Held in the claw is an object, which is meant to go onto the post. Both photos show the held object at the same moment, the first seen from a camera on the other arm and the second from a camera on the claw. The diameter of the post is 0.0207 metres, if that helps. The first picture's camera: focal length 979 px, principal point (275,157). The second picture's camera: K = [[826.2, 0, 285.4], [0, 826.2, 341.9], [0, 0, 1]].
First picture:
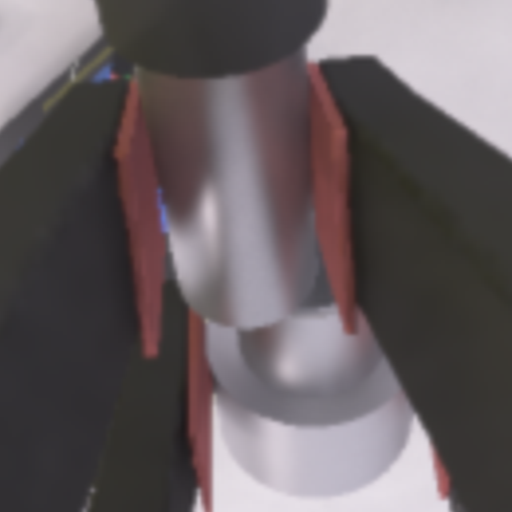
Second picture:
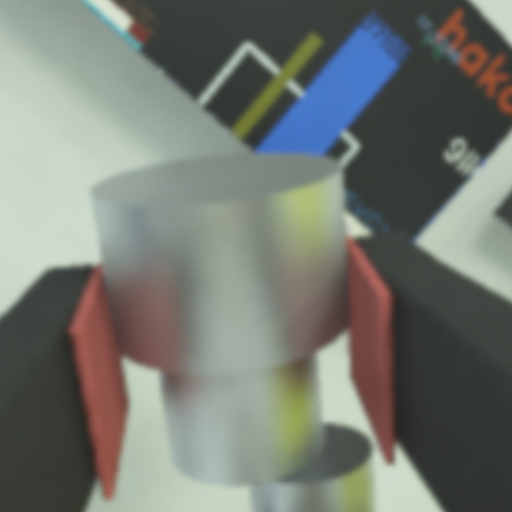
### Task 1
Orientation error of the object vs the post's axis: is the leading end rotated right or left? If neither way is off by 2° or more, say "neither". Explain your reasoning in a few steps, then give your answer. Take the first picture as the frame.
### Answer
Leading end at (309,249)
30 mm back along its center line: (313,363)
If it were straight, that would be at (314,357)
The difference has a component of 1.8 px left
At about 5.75 px/mm, that's 1.8 / 5.75 = 0.3 mm
Its rear end leans asin(0.3 / 30) = 1° that way, so its leading end points right
Answer: neither
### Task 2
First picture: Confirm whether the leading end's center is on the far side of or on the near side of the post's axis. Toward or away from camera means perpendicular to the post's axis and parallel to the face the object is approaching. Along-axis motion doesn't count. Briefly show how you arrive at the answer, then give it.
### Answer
The first picture: leading end at (309,249), post at (247,270)
The second picture: leading end at (247,445), post at (308,450)
Let g be the gap along the axis, d the offset away from the first picture's camera, and s the offset to the right in the first picture
s ≈ 9.6 mm
In the first picture it looks -1.9 mm out along the axis: 0.61 g - 0.79 d + 0.04 s = -1.9
In the second picture it looks 1.8 mm out along the axis: 0.88 g + 0.47 d - 0.03 s = 1.8
Solving: g = 0.6 mm, d = 3.3 mm
Answer: Far side
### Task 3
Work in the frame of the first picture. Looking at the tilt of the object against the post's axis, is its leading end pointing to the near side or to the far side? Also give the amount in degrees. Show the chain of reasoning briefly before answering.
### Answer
Leading end at (309,249)
30 mm back along its center line: (313,363)
If it were straight, that would be at (314,357)
The difference has a component of 5.1 px to the near side
At about 4.96 px/mm, that's 5.1 / 4.96 = 1.0 mm
Its rear end leans asin(1.0 / 30) = 2° that way, so its leading end points to the far side
Answer: Far side, 2°
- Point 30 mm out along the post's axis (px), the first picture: (260,377)
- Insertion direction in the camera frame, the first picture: [-0.06, -0.70, -0.72]
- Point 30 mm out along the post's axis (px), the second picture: (290,269)
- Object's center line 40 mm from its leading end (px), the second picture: (219,203)
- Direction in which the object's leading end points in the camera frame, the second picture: [0.08, 0.92, 0.38]
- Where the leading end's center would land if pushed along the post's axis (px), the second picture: (248,448)
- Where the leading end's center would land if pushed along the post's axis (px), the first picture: (309,247)
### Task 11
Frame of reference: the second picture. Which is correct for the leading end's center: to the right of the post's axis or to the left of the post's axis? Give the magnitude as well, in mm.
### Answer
Left, 9.7 mm
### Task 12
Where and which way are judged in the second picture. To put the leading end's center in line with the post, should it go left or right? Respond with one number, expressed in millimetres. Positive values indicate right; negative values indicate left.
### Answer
+9.7
